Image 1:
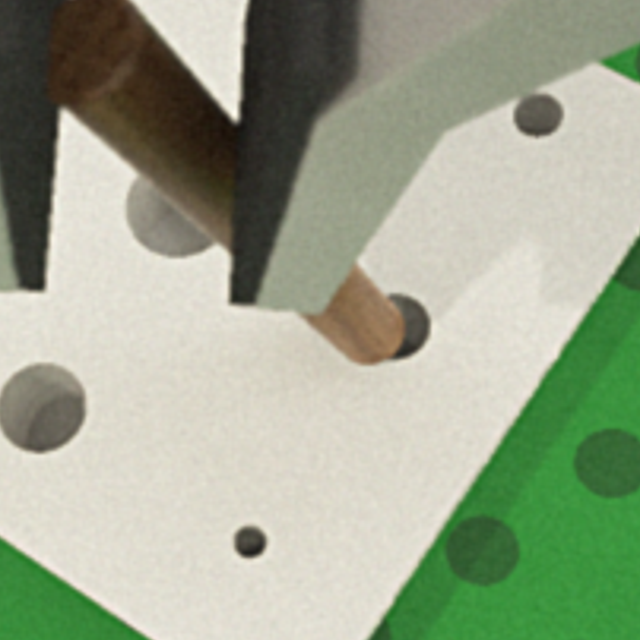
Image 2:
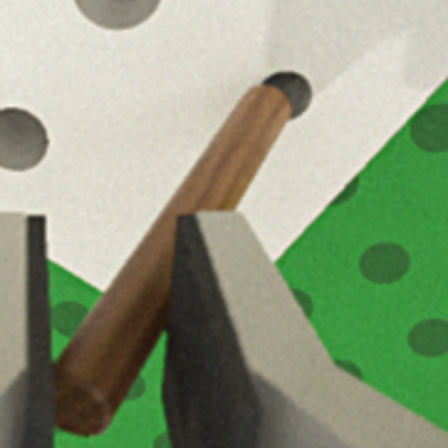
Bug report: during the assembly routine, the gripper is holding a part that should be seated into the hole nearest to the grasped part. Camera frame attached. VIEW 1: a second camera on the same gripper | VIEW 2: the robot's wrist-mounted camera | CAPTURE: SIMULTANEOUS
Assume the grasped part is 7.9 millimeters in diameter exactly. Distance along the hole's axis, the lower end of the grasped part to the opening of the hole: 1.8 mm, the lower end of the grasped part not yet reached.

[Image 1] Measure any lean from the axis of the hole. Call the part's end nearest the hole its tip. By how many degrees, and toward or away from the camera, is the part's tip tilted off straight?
4 degrees, away from the camera.
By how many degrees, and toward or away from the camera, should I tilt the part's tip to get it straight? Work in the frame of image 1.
4 degrees, toward the camera.
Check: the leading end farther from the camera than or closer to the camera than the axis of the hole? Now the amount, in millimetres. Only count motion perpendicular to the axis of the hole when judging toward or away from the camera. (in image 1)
closer, 1.6 mm
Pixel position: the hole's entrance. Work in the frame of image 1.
(395, 326)
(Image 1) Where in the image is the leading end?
(371, 333)
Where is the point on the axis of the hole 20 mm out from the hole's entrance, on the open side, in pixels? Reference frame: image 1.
(404, 262)
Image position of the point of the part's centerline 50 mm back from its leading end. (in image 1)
(209, 169)
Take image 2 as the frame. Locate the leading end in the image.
(265, 108)
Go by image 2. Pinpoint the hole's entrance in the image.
(284, 96)
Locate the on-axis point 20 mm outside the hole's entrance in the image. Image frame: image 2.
(290, 153)
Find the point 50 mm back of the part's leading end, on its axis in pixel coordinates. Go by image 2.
(149, 288)
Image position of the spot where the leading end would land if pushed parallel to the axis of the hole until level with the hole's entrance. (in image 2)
(264, 104)
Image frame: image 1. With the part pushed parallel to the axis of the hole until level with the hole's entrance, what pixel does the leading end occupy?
(370, 338)
